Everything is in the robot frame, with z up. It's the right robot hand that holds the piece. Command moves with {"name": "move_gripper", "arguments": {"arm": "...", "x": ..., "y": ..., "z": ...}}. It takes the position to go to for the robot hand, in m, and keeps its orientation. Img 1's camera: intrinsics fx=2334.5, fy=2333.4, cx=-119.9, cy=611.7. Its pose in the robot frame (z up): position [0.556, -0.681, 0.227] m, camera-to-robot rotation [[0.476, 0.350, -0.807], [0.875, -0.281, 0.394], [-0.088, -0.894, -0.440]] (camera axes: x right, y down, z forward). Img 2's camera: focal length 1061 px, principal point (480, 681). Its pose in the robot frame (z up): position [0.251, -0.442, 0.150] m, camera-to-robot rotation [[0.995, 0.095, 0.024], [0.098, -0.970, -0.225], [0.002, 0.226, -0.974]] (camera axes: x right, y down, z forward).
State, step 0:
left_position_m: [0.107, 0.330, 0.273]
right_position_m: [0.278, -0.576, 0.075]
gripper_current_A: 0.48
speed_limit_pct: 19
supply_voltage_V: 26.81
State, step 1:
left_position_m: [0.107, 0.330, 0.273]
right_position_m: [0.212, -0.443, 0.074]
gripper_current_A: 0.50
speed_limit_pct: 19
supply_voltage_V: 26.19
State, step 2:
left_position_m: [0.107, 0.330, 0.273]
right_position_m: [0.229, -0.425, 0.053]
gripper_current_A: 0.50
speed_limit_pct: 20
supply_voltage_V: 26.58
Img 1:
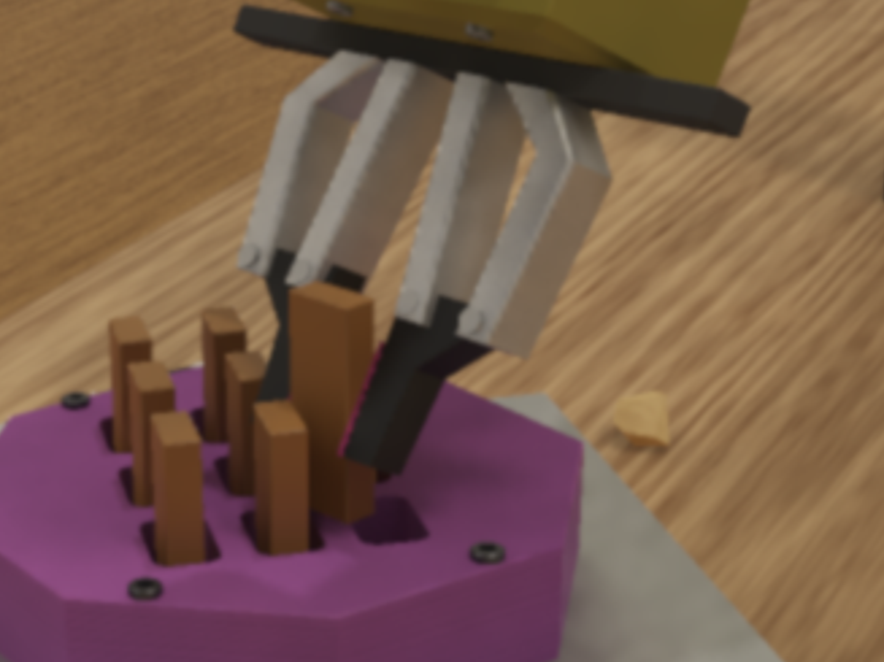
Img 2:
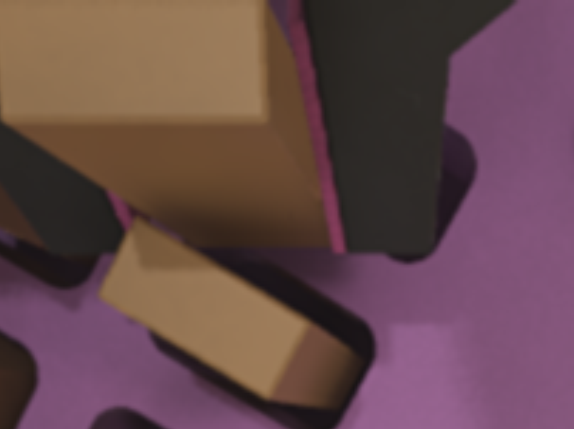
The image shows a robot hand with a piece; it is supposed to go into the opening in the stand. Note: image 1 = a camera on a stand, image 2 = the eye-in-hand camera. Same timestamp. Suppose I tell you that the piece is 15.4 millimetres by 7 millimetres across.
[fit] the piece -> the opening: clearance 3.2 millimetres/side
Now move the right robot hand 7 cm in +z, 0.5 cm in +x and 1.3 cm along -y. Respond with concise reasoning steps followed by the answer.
Now at [0.229, -0.425, 0.053]
Move by [0.005, -0.013, 0.070]
x: 0.229 + 0.005 = 0.234
y: -0.425 - 0.013 = -0.438
z: 0.053 + 0.070 = 0.123
So: {"name": "move_gripper", "arguments": {"arm": "right", "x": 0.234, "y": -0.438, "z": 0.123}}
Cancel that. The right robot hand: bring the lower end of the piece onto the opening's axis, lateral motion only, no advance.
{"name": "move_gripper", "arguments": {"arm": "right", "x": 0.237, "y": -0.419, "z": 0.053}}
